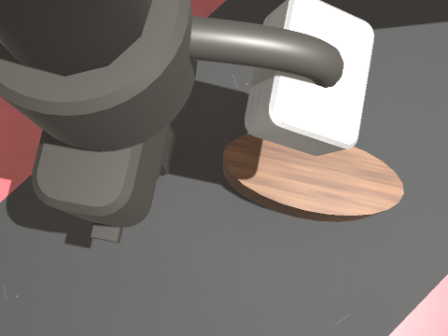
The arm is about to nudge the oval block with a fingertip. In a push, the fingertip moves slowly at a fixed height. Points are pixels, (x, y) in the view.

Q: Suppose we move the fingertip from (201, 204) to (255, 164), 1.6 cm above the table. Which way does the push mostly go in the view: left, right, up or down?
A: right

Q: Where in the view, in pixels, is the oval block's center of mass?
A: (307, 178)

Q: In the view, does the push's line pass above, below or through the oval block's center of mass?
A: Above it

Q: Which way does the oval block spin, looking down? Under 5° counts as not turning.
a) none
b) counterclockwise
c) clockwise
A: c
